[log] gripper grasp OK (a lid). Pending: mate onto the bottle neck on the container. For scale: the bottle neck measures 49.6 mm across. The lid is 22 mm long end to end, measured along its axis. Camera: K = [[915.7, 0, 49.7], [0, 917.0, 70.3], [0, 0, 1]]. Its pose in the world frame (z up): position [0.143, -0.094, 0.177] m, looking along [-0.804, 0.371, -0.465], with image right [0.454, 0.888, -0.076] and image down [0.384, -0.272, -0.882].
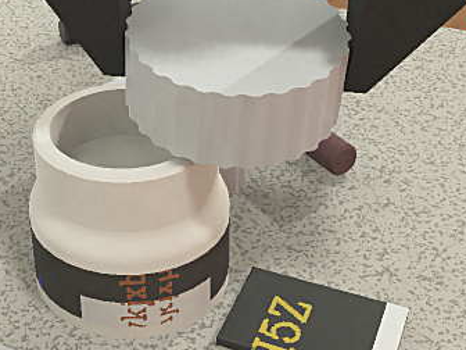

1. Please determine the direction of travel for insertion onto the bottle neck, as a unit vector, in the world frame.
[0.00, 0.00, -1.00]

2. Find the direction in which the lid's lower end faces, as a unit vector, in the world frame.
[-0.14, 0.05, -0.99]

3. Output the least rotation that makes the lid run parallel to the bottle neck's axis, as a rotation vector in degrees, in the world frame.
[-3, -8, 0]

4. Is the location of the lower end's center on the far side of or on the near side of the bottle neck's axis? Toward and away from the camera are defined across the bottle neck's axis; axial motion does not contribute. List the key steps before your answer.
Lower end at (230, 97), bottle neck at (124, 125)
Gap along the axis ≈ 5.4 mm
Pushed straight on, it lands at (230, 115)
Its miss has a component of 9.8 px to the far side
Scale that way ≈ 1.95 px/mm
Offset = 9.8 / 1.95 = 5.0 mm
Final answer: Far side

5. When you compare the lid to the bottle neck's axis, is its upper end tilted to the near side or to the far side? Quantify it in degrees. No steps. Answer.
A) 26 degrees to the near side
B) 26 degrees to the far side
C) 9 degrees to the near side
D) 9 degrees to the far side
C

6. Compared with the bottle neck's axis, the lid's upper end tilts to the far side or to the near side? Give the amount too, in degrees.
9 degrees to the near side

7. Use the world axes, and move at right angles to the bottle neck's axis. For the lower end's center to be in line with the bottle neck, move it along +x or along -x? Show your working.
Move right ≈ -27.9 mm, along [0.55, 0.83, 0.00]
Move to the far side ≈ -5.0 mm, along [-0.83, 0.55, 0.00]
x: -27.9 × 0.55 + -5.0 × -0.83 = -11.2 mm
Final answer: -x

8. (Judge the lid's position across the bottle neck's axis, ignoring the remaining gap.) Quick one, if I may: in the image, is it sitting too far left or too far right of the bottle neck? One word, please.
right

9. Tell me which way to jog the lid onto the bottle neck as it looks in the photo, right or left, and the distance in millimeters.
Left, 27.9 millimeters

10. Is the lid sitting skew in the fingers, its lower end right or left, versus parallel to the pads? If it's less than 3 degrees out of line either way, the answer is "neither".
neither

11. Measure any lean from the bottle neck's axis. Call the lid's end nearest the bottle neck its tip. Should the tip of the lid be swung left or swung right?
It should be swung right.
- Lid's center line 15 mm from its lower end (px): (234, 51)
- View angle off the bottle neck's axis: 59 degrees
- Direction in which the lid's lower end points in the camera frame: [0.06, 0.80, 0.59]
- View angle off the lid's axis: 52 degrees
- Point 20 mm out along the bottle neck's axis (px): (121, 59)
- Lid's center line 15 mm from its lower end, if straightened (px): (231, 47)
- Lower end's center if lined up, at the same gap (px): (124, 108)
